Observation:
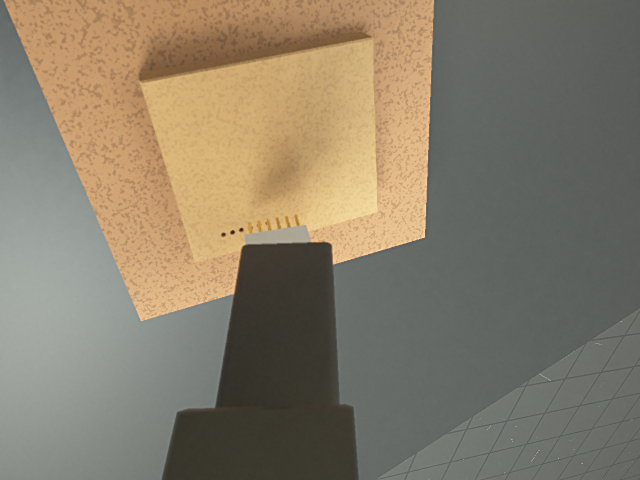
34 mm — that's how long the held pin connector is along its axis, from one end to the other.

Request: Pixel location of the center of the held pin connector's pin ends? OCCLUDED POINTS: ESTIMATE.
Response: (272, 219)
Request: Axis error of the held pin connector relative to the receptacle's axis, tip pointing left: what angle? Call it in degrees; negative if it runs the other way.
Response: -9.1
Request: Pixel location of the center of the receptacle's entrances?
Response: (246, 228)
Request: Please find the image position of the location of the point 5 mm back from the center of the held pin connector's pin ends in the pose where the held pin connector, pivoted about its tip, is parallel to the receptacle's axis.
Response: (277, 228)
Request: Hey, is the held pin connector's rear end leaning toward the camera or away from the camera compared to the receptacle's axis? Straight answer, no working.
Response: Away
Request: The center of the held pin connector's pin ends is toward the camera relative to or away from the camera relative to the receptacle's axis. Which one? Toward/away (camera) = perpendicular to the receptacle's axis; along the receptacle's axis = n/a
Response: Toward
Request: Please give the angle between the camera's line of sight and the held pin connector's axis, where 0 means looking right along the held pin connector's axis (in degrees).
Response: 38.2°
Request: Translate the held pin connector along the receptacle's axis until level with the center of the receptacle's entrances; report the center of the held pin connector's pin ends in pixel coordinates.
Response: (268, 212)
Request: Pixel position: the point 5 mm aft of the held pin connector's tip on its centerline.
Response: (275, 231)
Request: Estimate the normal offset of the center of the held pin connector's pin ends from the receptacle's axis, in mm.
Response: 7.9 mm
